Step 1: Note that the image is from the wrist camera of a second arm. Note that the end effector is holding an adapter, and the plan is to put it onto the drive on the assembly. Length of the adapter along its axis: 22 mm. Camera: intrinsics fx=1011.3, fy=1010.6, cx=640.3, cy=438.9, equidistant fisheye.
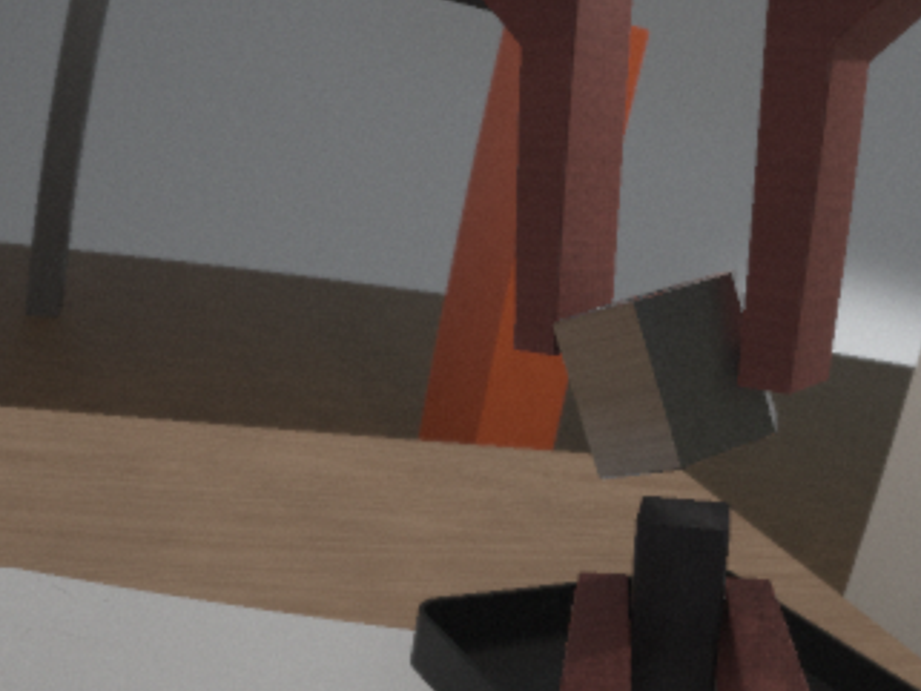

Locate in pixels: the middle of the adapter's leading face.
(691, 446)
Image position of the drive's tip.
(684, 512)
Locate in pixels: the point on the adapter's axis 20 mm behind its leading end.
(651, 310)
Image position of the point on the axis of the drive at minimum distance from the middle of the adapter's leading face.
(689, 456)
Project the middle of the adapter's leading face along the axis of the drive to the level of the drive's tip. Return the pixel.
(686, 501)
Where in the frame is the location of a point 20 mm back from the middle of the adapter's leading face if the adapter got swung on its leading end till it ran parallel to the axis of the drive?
(702, 305)
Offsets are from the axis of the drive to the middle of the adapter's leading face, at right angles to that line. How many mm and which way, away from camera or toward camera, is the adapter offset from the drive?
5.3 mm away from the camera.
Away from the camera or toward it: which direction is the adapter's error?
Away from the camera.
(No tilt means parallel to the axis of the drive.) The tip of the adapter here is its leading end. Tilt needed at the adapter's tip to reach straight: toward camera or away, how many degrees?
Away, 3°
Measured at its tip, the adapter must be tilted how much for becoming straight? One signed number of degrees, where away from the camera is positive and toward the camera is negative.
+3°
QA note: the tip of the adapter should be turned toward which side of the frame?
Left
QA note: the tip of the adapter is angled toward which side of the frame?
Right
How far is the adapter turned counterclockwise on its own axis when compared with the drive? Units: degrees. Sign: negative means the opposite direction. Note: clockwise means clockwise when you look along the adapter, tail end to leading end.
-33
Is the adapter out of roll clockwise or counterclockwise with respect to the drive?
Clockwise
